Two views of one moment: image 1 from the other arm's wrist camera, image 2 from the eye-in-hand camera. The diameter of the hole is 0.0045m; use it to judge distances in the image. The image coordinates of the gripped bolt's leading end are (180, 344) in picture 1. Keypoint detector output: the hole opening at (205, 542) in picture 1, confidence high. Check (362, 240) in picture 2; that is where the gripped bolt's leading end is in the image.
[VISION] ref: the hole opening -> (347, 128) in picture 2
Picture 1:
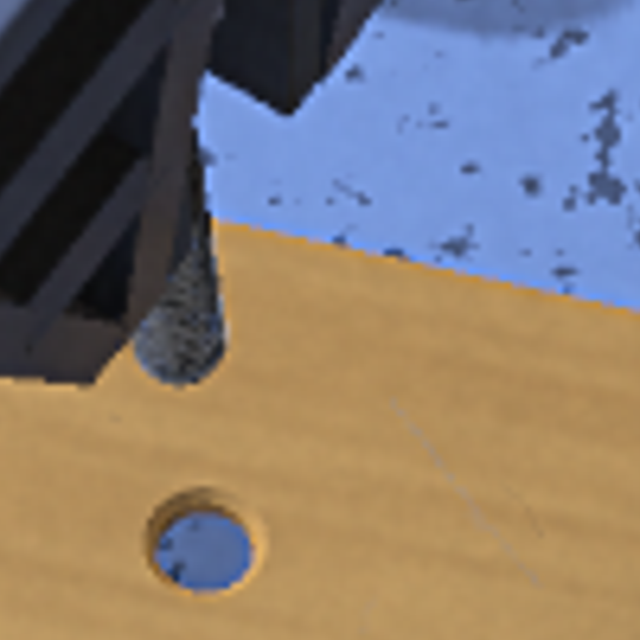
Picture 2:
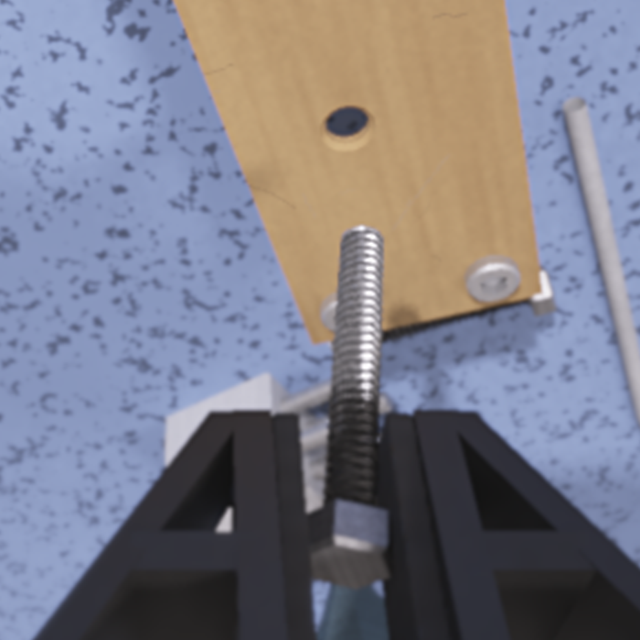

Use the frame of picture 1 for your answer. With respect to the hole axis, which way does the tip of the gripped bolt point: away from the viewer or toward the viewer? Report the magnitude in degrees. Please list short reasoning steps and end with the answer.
If it were straight, the gripped bolt would be seen about 30° from end-on
It's seen about 23° from end-on
Its rear end leans 30 - 23 = 7° toward the viewer, so its tip points away from the viewer
=> away, 7°
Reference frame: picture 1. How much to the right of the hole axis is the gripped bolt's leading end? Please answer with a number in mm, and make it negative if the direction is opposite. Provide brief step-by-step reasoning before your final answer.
Tip at (180, 344), hole at (205, 542)
Gap along the axis ≈ 17.6 mm
Pushed straight in, it lands at (183, 539)
Its miss has a component of 22.3 px to the left
Scale that way ≈ 22.03 px/mm
Offset = 22.3 / 22.03 = 1.0 mm
=> -1.0
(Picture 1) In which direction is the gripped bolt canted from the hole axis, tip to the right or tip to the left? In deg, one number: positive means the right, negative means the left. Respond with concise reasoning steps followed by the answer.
Tip at (180, 344)
10 mm back along its center line: (162, 241)
If it were straight, that would be at (178, 213)
The difference has a component of 16.3 px to the left
At about 25.94 px/mm, that's 16.3 / 25.94 = 0.6 mm
Its rear end leans asin(0.6 / 10) = 3° that way, so its tip points to the right
=> 3
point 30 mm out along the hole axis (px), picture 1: (204, 181)
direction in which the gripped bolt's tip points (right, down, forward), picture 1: [0.04, 0.24, 0.97]
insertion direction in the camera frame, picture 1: [-0.02, 0.36, 0.93]
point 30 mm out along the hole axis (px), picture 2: (382, 352)
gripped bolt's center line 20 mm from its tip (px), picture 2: (353, 419)
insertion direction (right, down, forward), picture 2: [0.00, -0.76, 0.65]
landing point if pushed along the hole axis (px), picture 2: (344, 121)
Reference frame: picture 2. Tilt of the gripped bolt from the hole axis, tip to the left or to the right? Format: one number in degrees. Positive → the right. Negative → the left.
8
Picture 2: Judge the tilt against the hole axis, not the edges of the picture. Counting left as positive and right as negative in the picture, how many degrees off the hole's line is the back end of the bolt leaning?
8°
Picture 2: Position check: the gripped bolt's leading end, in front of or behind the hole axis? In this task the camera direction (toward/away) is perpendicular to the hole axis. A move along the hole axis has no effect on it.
in front
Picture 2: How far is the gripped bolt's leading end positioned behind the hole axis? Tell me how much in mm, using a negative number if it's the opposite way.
-1.0
